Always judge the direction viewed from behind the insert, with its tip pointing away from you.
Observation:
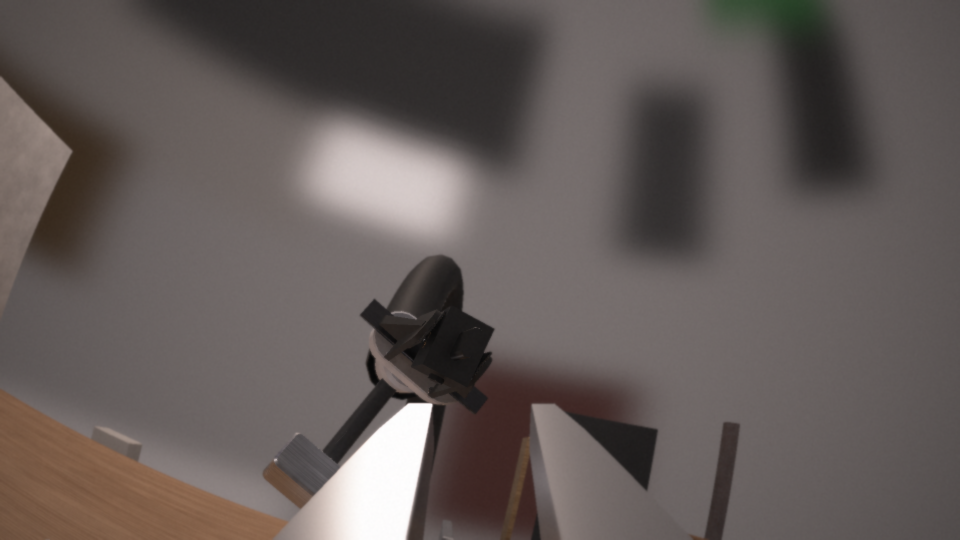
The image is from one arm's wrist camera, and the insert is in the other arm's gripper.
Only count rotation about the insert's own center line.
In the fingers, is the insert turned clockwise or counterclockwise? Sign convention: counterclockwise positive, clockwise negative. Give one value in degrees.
-13
